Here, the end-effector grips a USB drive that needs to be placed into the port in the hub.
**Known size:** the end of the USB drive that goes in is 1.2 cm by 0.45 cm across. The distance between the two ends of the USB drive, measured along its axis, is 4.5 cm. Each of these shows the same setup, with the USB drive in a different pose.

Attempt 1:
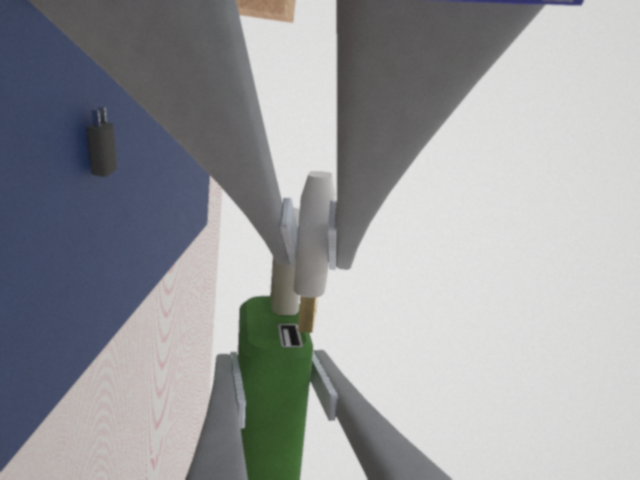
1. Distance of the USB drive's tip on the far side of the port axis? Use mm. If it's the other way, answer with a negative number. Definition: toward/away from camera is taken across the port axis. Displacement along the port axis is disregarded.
1

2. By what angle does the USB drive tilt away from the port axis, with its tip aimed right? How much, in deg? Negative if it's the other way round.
0

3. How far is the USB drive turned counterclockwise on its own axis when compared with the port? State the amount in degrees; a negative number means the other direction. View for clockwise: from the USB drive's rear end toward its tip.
-15

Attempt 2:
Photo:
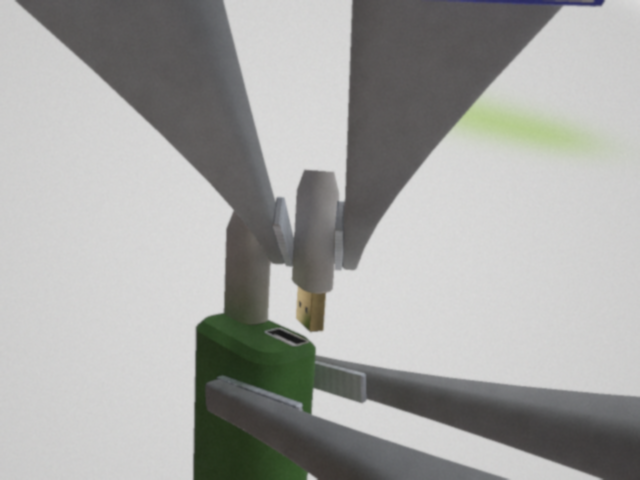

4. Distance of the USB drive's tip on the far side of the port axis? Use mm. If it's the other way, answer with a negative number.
6

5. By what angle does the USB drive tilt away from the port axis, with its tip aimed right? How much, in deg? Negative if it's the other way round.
0

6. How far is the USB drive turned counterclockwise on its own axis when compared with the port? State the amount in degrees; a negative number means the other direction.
-22

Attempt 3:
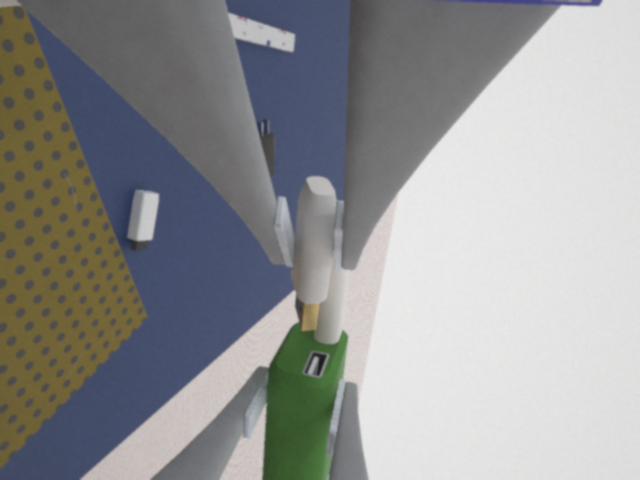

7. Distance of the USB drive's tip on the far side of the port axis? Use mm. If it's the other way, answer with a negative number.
1

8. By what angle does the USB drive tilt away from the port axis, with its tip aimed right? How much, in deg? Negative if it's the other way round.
-2

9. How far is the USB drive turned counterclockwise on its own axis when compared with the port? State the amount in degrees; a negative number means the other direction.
27

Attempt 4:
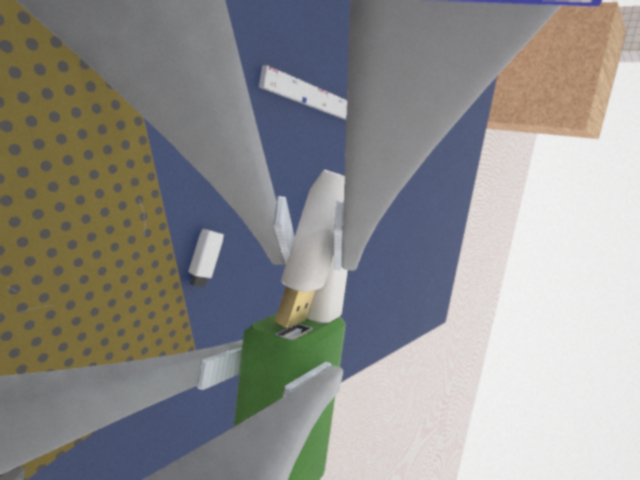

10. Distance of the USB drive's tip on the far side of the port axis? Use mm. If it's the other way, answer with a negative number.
1

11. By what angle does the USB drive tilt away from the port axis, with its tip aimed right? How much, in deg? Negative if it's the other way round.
-11

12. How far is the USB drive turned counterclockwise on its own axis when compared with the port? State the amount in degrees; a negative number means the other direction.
0

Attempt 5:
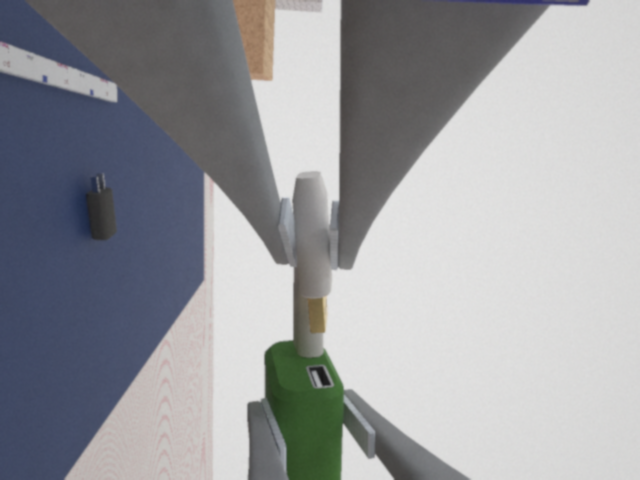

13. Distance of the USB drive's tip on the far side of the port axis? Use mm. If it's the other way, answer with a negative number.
1

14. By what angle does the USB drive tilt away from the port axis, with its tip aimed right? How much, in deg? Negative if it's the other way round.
5

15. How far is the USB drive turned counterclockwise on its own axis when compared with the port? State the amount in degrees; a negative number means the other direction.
-16
